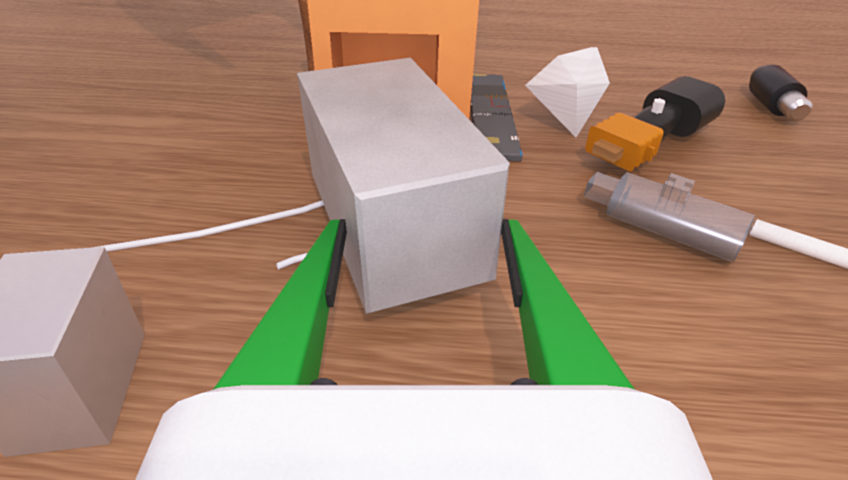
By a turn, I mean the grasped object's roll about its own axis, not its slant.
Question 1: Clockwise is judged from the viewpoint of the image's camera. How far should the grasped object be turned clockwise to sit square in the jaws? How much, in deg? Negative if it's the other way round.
0
